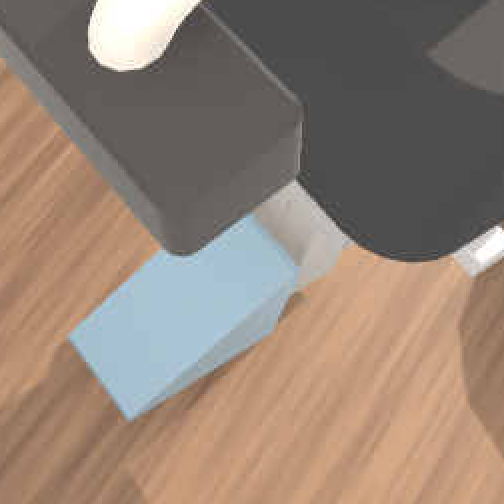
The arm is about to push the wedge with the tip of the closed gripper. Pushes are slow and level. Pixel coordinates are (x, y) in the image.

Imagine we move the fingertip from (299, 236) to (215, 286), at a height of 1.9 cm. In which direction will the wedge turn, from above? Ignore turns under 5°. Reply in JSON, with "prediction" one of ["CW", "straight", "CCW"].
{"prediction": "straight"}

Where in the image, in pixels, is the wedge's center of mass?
(196, 303)
